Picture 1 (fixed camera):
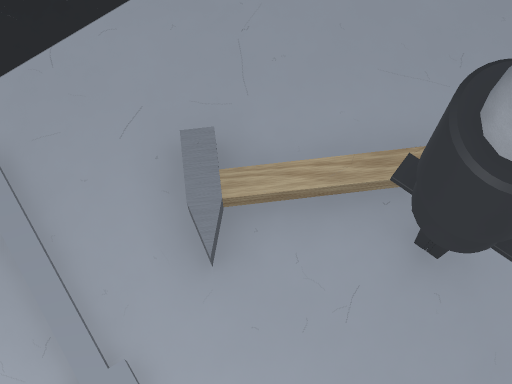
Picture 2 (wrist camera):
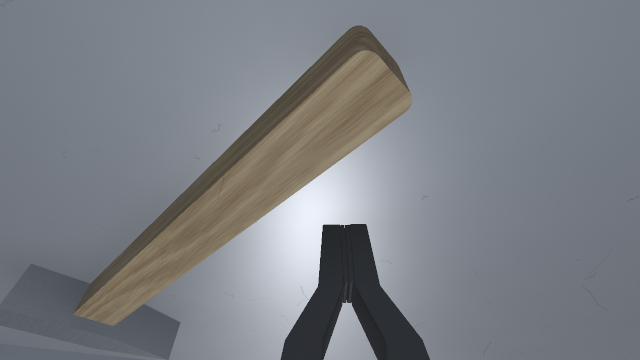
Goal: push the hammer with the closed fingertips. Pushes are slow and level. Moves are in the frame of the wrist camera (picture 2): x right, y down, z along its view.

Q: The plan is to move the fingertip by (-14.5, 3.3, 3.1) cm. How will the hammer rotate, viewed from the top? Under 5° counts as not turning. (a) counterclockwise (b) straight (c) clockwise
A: a

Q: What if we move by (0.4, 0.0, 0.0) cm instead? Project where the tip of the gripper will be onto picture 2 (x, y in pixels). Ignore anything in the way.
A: (351, 236)
